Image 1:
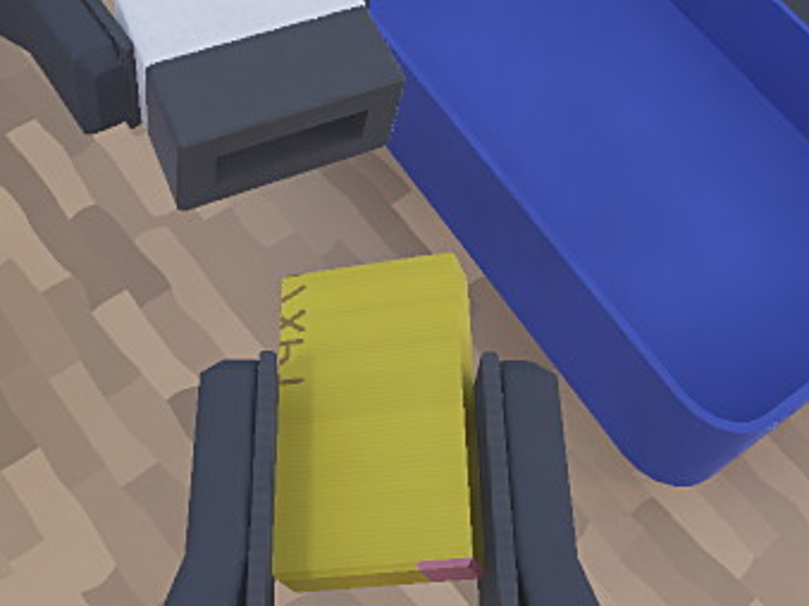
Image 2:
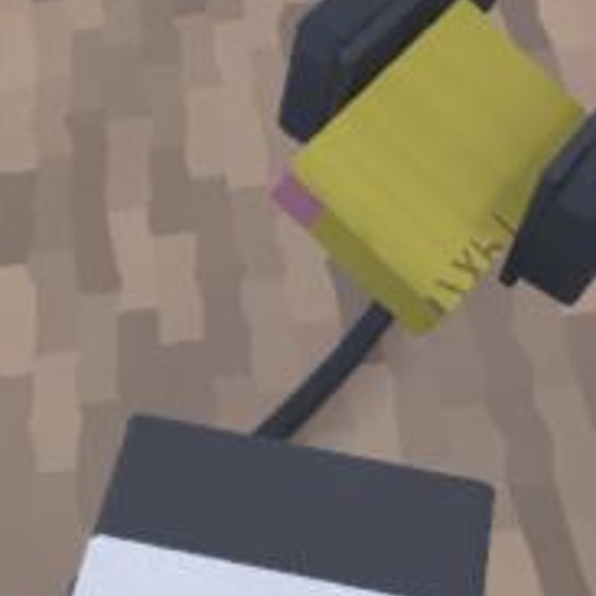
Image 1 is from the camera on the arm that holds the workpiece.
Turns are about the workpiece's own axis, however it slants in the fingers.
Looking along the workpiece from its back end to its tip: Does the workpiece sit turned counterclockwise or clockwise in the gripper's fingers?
counterclockwise
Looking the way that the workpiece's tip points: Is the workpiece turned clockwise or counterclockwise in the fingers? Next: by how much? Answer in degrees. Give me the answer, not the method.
18° counterclockwise
